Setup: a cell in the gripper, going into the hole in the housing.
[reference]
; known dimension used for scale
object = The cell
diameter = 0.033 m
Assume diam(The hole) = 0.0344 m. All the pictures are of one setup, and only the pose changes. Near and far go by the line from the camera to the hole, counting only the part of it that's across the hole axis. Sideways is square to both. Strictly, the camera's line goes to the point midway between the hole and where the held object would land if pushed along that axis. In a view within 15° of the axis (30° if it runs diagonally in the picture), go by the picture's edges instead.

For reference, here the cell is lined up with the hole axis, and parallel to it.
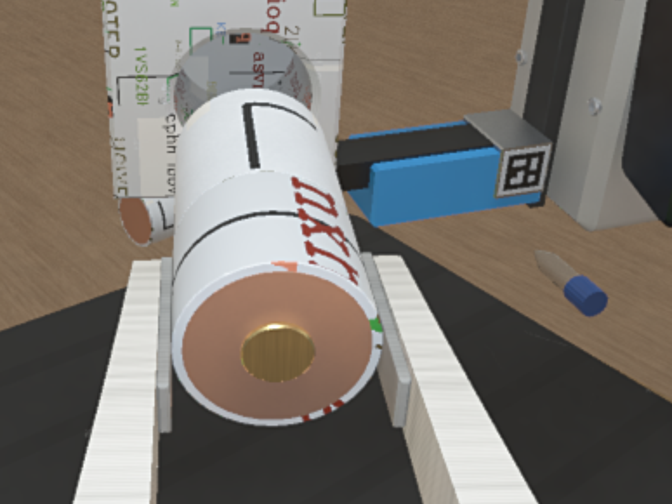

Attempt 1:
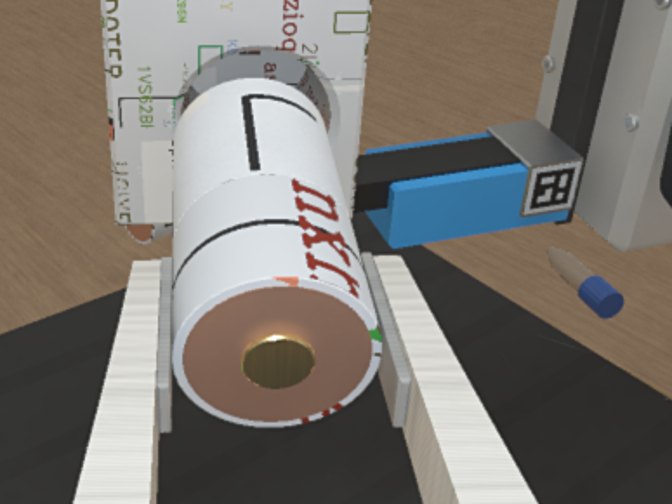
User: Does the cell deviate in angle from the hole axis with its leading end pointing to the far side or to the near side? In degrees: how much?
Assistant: 3° to the near side
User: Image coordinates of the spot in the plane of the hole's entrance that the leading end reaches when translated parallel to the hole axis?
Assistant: [246, 120]

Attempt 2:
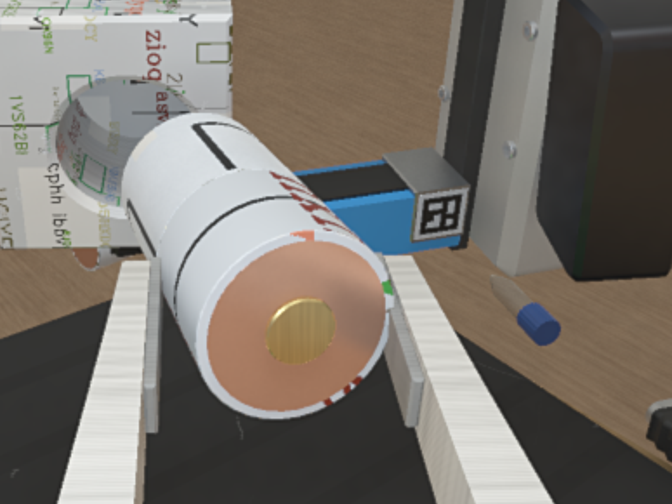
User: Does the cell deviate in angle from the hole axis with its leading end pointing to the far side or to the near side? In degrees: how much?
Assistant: 10° to the far side
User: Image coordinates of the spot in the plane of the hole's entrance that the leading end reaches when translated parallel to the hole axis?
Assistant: [194, 149]

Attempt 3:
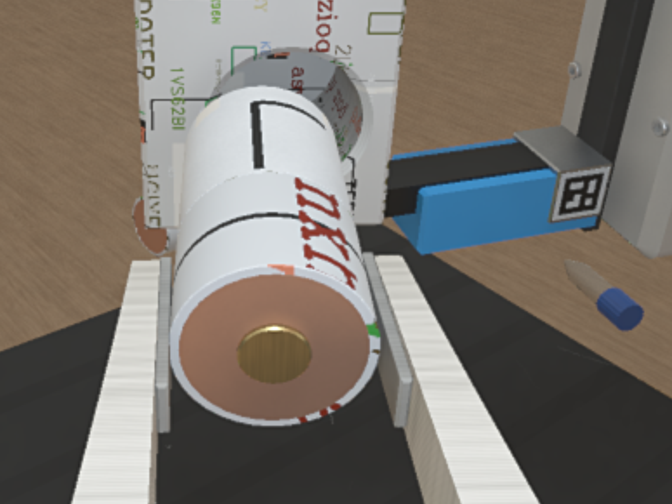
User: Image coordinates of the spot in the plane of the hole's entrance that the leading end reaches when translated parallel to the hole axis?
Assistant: [257, 133]

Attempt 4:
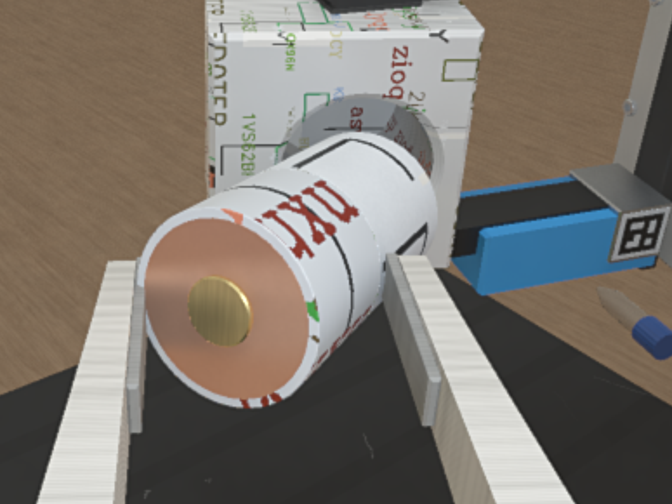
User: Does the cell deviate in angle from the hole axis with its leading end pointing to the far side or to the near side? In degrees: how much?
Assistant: 25° to the far side
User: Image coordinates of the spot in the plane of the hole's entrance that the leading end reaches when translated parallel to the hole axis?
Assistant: [355, 184]

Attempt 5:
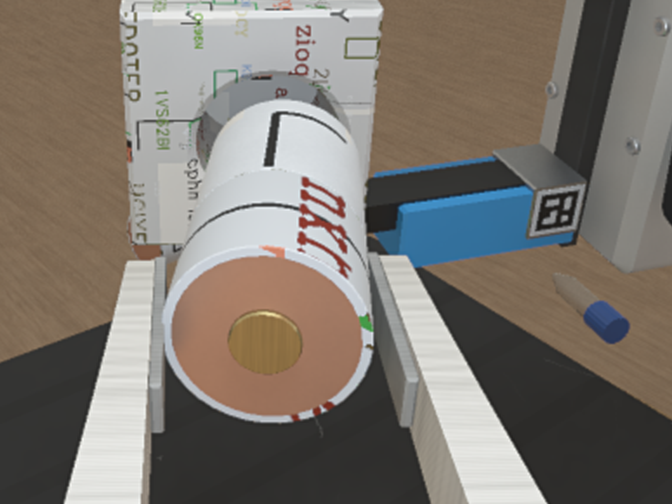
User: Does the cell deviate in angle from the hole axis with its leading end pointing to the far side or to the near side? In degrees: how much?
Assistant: 6° to the far side
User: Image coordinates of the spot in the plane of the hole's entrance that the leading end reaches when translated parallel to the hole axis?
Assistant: [278, 139]
